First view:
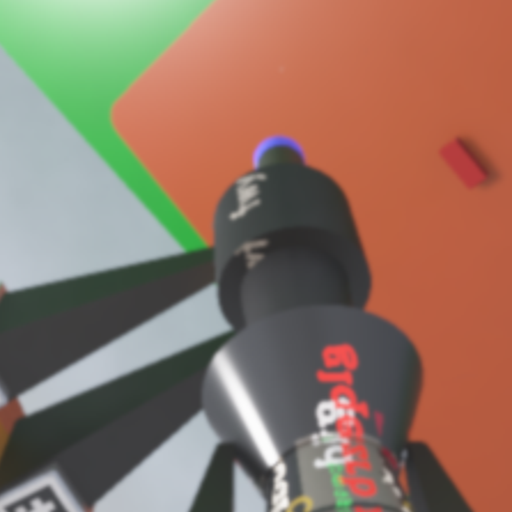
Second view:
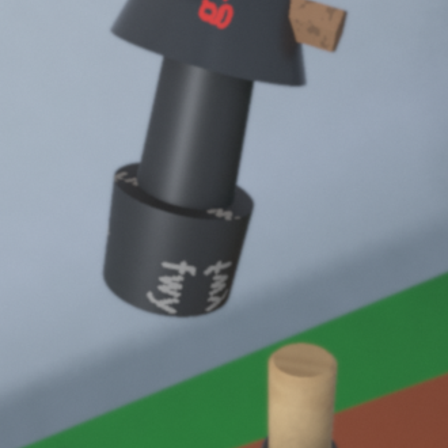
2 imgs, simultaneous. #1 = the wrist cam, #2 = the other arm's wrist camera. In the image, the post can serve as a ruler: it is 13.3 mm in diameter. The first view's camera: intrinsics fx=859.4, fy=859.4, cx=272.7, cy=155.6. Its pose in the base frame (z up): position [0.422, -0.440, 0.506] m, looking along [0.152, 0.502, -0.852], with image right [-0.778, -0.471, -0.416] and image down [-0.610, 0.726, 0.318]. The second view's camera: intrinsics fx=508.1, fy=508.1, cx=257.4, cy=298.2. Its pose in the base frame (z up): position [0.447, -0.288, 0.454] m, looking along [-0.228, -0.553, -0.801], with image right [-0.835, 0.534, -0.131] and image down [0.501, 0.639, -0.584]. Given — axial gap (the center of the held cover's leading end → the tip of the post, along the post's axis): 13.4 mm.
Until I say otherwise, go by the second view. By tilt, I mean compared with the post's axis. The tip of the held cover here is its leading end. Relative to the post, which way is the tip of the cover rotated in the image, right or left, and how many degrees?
Left, 15.1 degrees

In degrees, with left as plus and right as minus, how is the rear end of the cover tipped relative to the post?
-15.1°

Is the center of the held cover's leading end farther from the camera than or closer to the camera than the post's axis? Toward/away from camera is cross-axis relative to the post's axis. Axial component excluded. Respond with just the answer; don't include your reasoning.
farther

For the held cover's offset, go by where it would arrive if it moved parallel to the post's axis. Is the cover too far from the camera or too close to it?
Too far from the camera, by 9.5 mm.

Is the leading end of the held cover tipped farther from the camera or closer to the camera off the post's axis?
farther

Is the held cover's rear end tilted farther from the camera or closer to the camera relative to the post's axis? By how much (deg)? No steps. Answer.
4.4 degrees closer

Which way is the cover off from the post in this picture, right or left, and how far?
Left, 25.6 mm

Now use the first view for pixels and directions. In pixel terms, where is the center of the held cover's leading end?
[282, 221]

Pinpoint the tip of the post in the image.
[302, 325]

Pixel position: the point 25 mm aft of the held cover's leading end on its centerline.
[299, 313]

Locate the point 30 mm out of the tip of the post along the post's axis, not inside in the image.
[313, 405]

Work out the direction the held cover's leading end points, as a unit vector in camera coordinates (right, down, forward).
[-0.10, -0.50, 0.86]

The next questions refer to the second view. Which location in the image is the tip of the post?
[302, 359]

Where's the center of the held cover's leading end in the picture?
[168, 281]

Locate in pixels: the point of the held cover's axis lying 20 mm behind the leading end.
[187, 185]

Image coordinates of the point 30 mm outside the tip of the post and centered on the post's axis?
[307, 210]

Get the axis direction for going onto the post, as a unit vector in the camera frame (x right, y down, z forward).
[0.01, 0.88, 0.47]

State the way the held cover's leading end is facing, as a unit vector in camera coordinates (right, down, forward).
[-0.25, 0.83, 0.50]

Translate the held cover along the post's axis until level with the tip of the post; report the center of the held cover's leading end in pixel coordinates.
[174, 339]

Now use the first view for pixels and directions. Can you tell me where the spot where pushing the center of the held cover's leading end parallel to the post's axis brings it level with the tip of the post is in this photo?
[279, 199]
